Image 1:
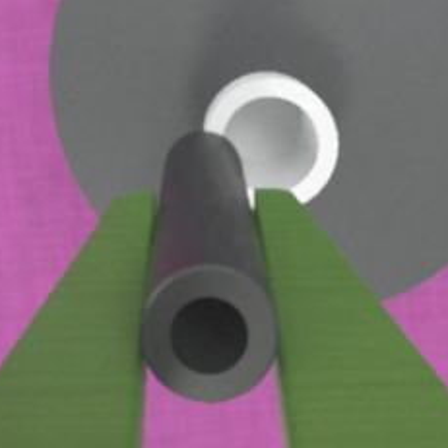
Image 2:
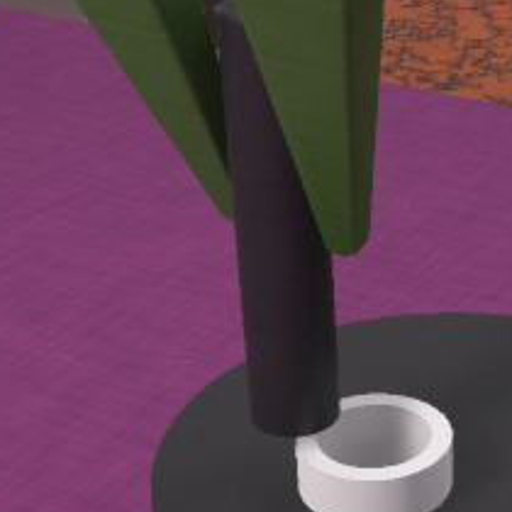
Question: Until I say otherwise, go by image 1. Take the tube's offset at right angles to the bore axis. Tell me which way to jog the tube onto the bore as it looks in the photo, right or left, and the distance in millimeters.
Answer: Right, 13.4 millimeters

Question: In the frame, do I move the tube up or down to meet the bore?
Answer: up

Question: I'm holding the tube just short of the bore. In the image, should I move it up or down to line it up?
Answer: up

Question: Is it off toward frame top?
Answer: No
